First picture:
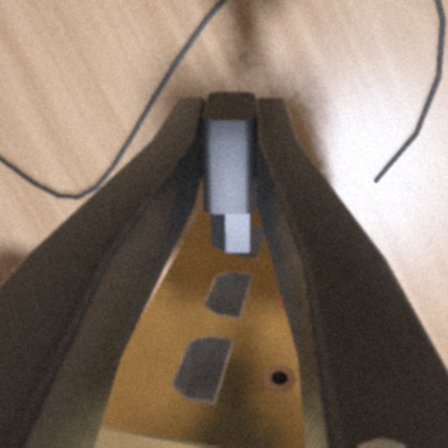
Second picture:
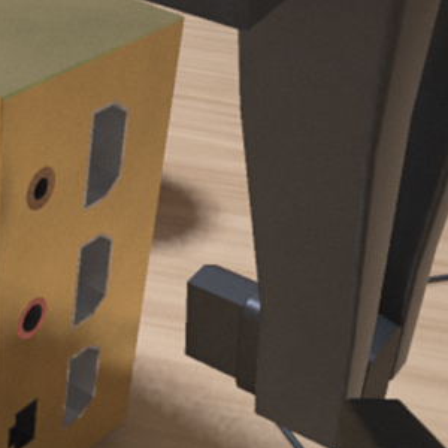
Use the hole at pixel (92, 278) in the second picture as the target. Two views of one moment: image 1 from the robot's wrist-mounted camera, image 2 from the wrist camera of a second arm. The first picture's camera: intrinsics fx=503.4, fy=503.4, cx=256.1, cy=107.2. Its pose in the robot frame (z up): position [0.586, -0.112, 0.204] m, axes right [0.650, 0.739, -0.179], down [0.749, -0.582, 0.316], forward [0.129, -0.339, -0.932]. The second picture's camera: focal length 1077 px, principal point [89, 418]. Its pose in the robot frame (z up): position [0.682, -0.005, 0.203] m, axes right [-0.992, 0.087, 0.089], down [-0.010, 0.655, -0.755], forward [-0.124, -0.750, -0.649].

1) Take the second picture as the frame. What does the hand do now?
Twist the held part 10 degrees clockwise, as seen from its rear end. Move the held part 5 mm down in the image and 8 mm farther from the camera. Then guide it straight in.
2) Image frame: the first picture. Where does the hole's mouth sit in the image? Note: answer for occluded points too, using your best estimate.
[228, 292]
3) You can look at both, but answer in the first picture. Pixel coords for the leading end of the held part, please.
[231, 231]
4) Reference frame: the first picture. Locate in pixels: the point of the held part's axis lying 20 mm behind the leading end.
[231, 174]
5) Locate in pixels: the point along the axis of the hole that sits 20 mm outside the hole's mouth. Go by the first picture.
[228, 242]
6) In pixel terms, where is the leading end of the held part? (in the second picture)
[199, 304]
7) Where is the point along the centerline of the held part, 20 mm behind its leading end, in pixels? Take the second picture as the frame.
[281, 340]
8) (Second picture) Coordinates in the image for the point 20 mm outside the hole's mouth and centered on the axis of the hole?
[163, 312]
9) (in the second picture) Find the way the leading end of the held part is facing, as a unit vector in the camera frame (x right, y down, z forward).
[-0.80, -0.42, 0.43]
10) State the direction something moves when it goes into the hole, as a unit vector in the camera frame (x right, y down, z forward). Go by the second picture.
[-0.79, -0.45, 0.41]
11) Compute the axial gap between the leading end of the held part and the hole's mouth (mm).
30
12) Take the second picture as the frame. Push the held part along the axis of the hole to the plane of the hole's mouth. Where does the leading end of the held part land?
[87, 250]
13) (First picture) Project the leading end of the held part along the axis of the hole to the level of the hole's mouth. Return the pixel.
[232, 312]
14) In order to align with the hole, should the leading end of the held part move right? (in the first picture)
no
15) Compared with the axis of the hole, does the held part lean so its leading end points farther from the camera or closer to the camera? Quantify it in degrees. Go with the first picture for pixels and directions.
2 degrees farther
